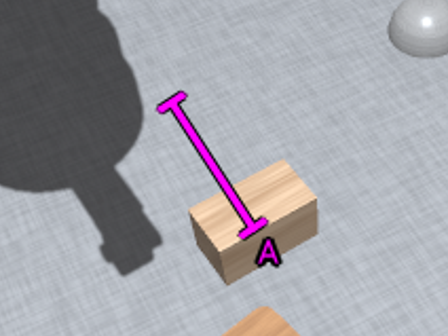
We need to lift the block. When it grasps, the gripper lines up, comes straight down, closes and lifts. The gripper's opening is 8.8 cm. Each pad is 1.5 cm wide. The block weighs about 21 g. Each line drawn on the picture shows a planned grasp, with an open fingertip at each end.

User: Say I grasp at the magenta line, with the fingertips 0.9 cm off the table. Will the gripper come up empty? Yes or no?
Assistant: Yes
